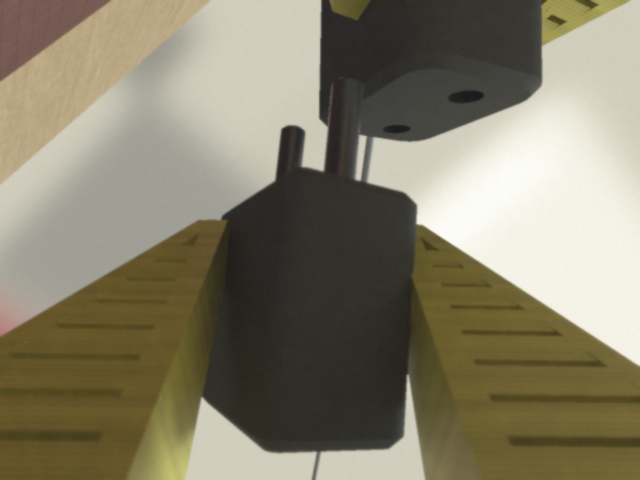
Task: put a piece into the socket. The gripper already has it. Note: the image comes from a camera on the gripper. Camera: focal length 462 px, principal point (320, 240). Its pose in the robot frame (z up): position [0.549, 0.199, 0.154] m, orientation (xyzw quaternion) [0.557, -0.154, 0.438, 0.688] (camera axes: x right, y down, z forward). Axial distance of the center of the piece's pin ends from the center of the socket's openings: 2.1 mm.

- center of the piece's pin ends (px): (317, 108)
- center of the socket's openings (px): (427, 114)
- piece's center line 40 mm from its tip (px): (290, 372)
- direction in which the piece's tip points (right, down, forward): [0.10, -0.98, 0.18]
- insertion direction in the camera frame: [0.02, -1.00, 0.06]
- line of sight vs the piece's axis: 64°
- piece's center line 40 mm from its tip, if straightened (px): (312, 368)
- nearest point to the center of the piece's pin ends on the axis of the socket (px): (427, 126)
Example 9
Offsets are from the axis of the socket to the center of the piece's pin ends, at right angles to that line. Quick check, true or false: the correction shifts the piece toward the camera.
False
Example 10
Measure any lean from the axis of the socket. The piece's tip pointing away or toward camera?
away
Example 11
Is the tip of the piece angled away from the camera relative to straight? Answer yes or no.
yes
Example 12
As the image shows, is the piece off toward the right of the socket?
No
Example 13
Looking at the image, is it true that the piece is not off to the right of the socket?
Yes
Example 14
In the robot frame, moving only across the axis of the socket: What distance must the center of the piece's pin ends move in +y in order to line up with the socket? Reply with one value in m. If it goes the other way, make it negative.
0.001
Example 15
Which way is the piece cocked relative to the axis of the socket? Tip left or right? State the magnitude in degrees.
right, 4°
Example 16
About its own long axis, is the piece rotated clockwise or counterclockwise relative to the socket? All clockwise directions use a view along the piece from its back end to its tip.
clockwise
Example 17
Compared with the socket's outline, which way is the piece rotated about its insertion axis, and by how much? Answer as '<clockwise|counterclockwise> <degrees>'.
clockwise 2
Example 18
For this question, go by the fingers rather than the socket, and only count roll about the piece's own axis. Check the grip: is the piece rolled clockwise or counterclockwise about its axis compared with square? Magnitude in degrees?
clockwise, 25°
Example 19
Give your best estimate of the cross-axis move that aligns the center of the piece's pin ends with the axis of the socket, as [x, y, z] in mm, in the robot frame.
[12.4, 0.9, 16.6]
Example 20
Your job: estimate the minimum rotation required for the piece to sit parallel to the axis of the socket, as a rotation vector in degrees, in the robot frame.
[3, 7, 3]
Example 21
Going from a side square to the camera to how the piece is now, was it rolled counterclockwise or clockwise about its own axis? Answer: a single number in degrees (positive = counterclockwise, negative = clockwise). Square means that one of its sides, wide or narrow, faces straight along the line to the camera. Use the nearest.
-24
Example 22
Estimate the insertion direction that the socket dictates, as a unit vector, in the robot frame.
[0.80, -0.04, -0.60]
